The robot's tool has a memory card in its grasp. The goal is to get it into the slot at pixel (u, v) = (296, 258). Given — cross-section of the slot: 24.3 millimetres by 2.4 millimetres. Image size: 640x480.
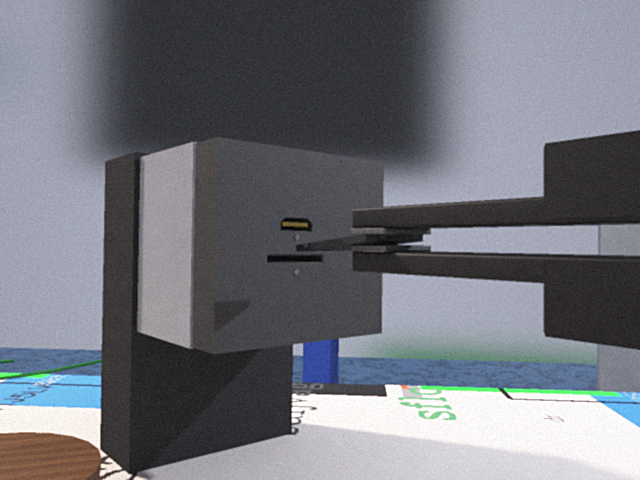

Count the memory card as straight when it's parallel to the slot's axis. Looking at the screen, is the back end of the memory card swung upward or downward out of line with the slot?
upward
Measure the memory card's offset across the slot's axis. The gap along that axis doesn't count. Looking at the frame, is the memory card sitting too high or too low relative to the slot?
Too high
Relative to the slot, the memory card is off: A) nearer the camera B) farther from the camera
A
